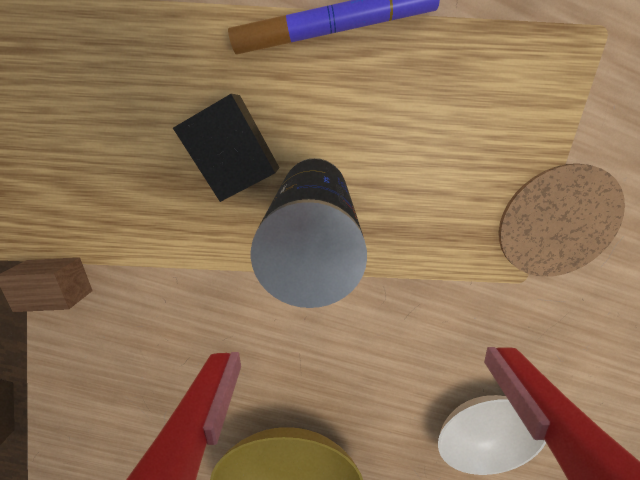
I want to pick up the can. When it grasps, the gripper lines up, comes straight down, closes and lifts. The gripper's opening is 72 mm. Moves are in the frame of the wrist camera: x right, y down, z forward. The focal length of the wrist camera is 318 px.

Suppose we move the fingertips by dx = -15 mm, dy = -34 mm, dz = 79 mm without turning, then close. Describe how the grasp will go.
It's held firmly, and lifts cleanly.

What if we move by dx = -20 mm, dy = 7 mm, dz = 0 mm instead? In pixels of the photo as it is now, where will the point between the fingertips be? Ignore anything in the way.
(294, 380)

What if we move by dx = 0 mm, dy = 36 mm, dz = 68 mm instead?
(344, 378)

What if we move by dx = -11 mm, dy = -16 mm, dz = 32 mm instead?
(323, 286)

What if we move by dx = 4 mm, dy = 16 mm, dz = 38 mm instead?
(358, 360)
